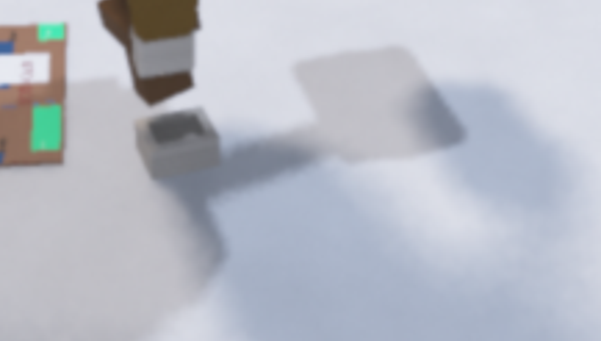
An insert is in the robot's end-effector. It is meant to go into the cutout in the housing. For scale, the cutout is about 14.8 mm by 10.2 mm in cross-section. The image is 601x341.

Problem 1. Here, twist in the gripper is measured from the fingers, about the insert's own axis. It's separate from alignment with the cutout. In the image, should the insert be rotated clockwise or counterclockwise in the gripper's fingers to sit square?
clockwise

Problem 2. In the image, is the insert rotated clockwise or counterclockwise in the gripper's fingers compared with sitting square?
counterclockwise

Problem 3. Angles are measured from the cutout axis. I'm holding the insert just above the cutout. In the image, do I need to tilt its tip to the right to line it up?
No

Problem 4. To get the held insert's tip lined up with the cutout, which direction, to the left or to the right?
right

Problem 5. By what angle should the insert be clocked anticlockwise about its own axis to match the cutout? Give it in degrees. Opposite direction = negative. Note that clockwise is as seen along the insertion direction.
-9

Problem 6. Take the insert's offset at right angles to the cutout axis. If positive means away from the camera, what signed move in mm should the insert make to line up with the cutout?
-5 mm

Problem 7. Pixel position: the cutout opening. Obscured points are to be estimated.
(177, 128)

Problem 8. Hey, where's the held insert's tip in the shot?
(165, 91)

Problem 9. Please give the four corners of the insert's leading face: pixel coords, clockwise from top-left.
(137, 93), (179, 75), (192, 88), (150, 107)

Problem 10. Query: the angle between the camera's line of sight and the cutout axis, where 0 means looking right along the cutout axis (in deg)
53

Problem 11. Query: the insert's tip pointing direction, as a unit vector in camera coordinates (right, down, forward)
[0.16, 0.70, 0.70]

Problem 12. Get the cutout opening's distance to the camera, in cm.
29.3 cm

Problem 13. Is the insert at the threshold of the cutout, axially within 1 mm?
no

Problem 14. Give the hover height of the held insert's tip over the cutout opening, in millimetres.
10

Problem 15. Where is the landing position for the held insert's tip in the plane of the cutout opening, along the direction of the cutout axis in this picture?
(166, 119)
